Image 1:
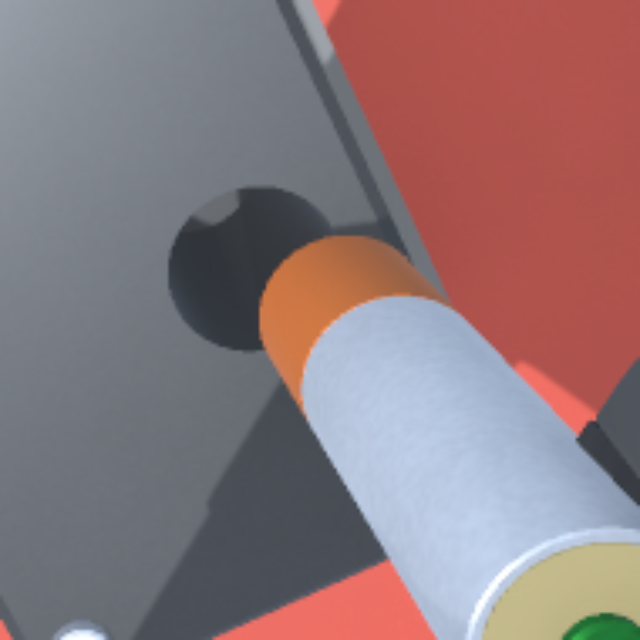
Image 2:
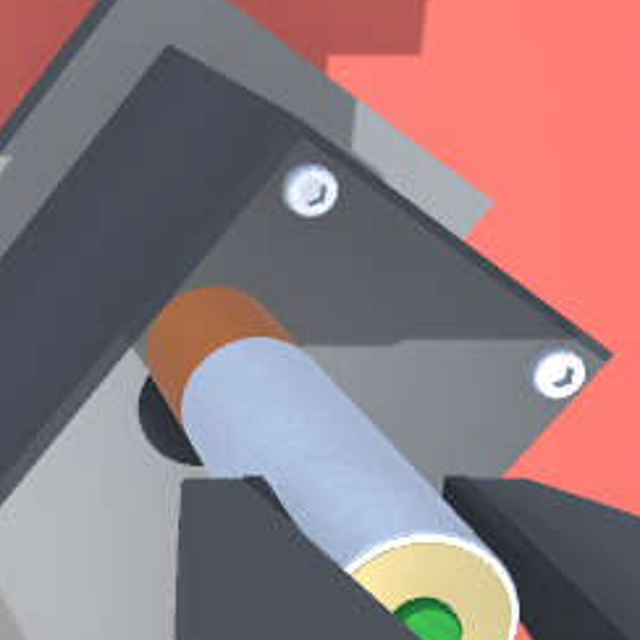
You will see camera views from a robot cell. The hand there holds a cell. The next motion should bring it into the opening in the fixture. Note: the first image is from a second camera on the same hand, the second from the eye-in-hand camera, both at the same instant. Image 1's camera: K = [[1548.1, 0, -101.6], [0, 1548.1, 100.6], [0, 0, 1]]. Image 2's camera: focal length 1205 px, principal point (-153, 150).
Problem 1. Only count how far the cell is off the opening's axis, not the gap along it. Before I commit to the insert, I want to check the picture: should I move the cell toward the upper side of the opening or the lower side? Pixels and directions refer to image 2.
Move it toward the lower side in the picture.
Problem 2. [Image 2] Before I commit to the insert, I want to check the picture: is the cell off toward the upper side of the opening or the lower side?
It's off toward the upper side in the picture.
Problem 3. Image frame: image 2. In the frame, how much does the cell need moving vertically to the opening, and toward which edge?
8 mm, toward the bottom edge
